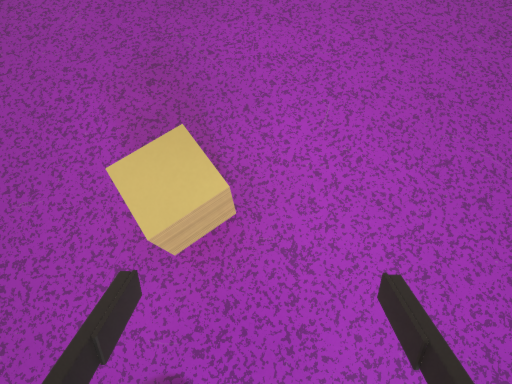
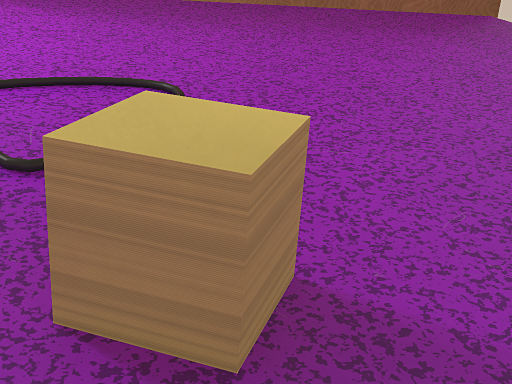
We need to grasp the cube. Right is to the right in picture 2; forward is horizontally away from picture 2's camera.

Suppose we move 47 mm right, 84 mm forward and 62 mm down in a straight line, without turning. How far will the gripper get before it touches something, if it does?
All the way
